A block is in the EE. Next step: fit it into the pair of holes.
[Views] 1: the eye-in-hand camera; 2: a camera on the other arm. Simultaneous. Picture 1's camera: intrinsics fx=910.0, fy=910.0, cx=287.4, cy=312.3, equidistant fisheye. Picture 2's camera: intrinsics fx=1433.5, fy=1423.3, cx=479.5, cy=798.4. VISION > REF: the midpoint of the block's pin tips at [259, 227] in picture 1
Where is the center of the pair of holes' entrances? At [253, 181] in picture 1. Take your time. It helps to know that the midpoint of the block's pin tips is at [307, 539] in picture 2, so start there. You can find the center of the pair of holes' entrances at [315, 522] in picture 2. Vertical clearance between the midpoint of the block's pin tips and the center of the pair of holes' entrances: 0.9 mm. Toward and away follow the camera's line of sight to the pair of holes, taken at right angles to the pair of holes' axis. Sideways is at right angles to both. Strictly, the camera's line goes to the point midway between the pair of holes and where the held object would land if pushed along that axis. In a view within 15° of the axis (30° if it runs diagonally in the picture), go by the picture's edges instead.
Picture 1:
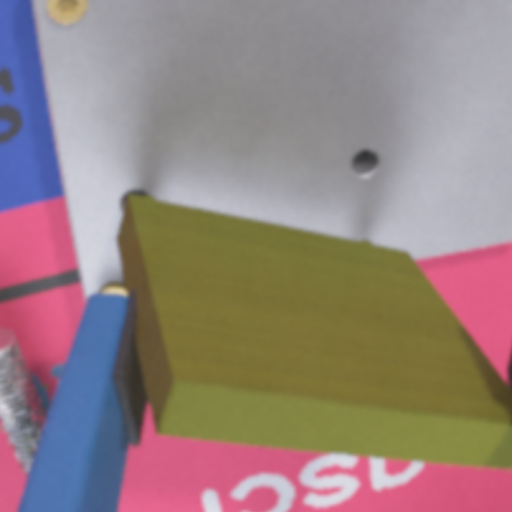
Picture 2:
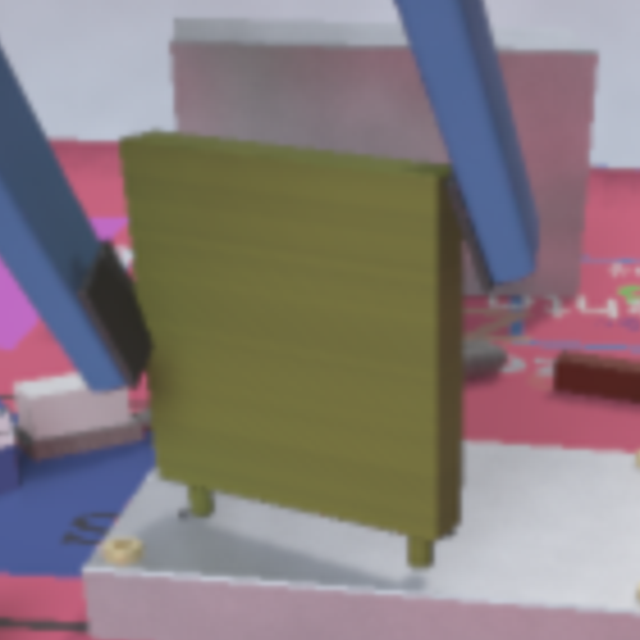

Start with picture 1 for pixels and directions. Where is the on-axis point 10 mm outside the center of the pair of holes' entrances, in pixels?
[267, 205]
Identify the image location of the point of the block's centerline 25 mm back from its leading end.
[293, 294]
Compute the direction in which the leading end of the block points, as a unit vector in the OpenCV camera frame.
[-0.25, -0.52, 0.82]
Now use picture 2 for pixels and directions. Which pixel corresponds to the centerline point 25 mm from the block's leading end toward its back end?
[299, 395]
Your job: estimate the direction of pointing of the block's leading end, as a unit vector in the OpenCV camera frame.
[-0.02, 0.83, 0.56]
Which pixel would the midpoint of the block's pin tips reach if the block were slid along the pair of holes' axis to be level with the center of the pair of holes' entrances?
[308, 544]
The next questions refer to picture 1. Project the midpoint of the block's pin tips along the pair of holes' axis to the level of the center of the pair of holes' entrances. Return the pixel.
[258, 224]
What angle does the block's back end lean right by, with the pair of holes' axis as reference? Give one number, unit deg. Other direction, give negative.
-1
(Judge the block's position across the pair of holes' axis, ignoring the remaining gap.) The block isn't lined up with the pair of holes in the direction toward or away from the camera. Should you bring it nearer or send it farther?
Nearer
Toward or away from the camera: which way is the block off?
Away from the camera
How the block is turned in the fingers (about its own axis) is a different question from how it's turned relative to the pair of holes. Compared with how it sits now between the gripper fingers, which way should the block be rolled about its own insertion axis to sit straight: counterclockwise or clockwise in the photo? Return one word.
counterclockwise
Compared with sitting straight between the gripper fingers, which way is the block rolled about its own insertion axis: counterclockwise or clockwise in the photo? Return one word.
clockwise
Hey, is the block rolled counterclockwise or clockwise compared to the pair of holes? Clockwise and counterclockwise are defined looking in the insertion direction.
clockwise
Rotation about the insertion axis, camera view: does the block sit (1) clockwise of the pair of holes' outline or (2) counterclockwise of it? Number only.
1
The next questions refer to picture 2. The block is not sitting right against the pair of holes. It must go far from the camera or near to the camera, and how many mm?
Far from the camera, by 9.0 mm.
